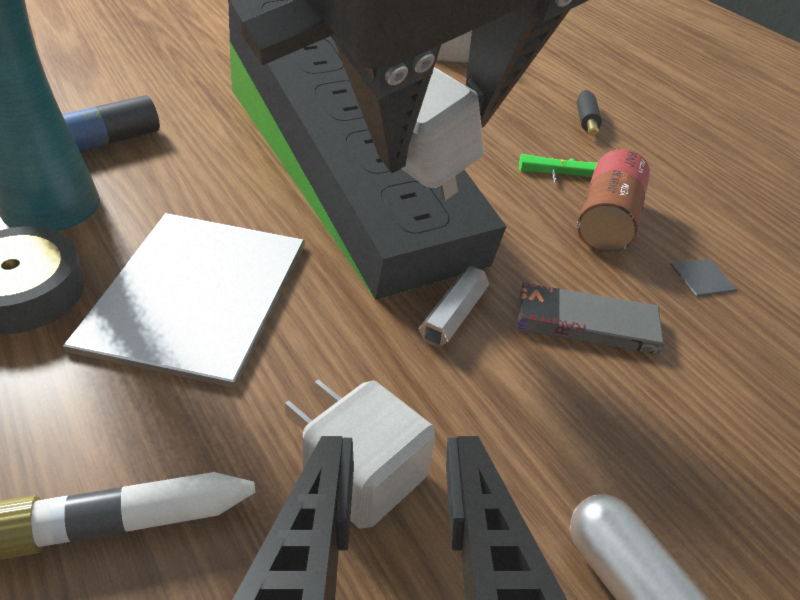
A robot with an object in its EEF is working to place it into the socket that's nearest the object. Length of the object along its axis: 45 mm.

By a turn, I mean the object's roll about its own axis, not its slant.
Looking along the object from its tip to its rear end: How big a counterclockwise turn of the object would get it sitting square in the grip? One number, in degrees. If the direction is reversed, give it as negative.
6
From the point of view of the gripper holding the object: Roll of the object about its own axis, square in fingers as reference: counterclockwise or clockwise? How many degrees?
6° counterclockwise
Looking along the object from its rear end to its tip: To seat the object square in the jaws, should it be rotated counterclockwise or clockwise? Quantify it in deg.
6° clockwise
